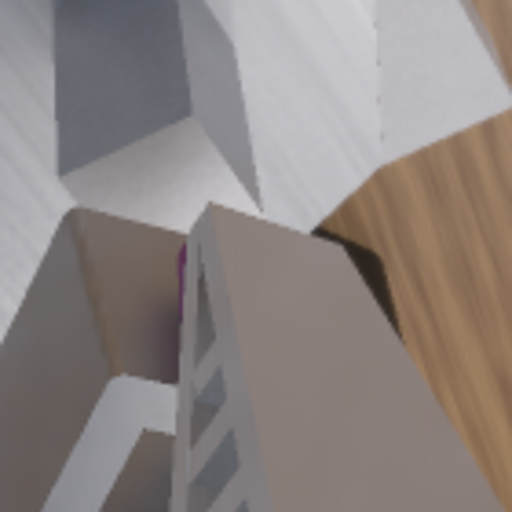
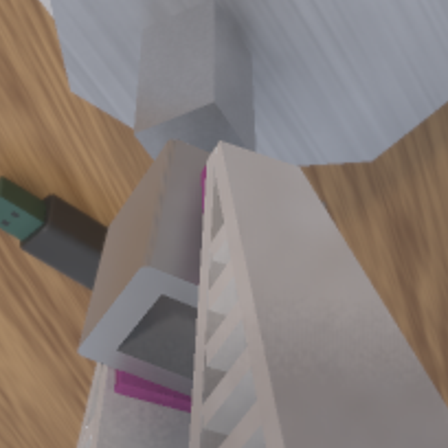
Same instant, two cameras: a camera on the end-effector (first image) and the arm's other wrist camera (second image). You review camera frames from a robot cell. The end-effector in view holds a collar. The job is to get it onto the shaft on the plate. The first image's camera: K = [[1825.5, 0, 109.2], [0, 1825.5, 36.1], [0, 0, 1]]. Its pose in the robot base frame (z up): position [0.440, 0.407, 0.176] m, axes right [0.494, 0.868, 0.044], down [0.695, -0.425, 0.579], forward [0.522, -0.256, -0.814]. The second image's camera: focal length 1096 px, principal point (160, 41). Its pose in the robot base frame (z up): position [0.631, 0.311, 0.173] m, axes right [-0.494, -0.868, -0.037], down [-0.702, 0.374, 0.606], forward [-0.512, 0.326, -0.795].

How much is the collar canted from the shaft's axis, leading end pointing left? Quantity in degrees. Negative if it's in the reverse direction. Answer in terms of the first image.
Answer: 8

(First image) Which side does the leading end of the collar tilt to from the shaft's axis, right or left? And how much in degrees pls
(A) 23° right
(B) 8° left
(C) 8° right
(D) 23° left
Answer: B

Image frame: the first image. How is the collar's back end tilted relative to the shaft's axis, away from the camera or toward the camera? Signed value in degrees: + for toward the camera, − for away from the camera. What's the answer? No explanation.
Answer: 4

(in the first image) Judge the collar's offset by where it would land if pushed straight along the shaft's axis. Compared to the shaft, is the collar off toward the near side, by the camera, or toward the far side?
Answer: Toward the far side, 2.0 mm.

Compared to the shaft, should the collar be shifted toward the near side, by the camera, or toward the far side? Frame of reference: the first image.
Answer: Toward the near side, 2.0 mm.
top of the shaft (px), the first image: (161, 197)
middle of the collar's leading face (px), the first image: (142, 343)
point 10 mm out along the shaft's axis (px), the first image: (170, 276)
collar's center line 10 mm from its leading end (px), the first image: (166, 427)
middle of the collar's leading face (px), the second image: (214, 215)
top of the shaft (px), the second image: (195, 148)
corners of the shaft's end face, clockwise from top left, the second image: (133, 134), (214, 101), (256, 162), (178, 191)
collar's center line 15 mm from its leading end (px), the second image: (198, 310)
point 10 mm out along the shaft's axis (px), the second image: (194, 197)
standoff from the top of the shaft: 15.5 mm
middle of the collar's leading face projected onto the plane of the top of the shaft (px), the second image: (213, 137)
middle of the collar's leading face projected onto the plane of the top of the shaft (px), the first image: (131, 217)

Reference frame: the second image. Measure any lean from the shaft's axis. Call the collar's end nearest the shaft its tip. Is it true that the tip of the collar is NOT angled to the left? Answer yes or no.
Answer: yes
